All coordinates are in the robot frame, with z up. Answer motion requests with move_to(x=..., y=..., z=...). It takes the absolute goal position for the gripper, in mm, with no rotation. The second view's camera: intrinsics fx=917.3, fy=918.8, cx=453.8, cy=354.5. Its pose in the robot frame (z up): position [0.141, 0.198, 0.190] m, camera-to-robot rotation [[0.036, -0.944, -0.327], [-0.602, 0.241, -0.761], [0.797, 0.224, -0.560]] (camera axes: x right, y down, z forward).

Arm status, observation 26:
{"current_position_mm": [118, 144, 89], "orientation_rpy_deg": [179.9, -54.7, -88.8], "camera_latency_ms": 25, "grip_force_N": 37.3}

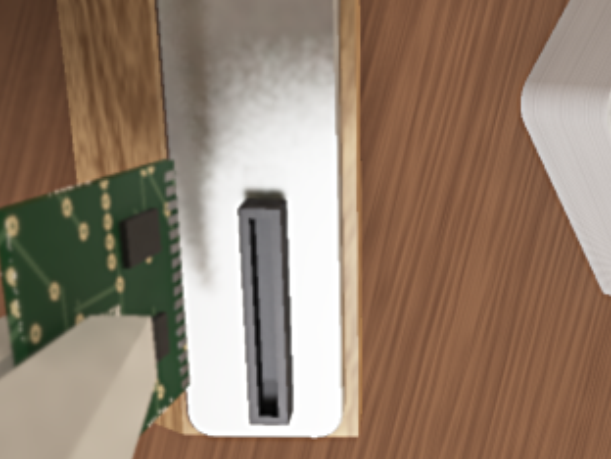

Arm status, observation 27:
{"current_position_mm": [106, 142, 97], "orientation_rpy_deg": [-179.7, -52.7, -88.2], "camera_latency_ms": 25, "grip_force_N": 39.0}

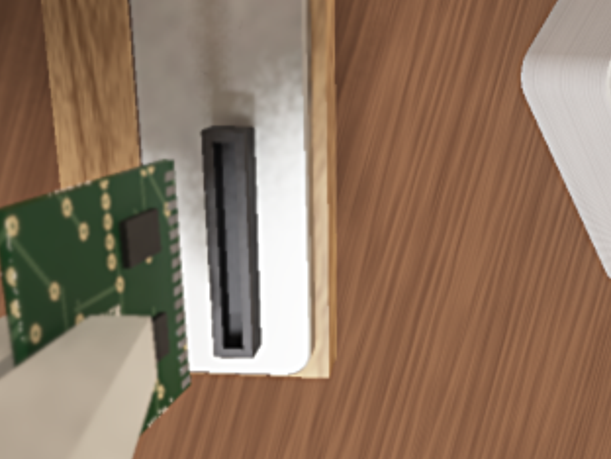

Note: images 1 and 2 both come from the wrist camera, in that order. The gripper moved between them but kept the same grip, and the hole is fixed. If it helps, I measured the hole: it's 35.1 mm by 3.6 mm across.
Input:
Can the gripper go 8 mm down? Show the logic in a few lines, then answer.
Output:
Now at [106, 142, 97]
Move by [0, 0, -8]
x: 106 + 0 = 106
y: 142 + 0 = 142
z: 97 - 8 = 89
Answer: move_to(x=106, y=142, z=89)
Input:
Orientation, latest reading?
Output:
[-179.7, -52.7, -88.2]
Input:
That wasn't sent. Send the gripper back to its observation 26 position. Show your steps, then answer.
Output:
Now at [106, 142, 97]
Move by [12, 2, -8]
x: 106 + 12 = 118
y: 142 + 2 = 144
z: 97 - 8 = 89
Answer: move_to(x=118, y=144, z=89)
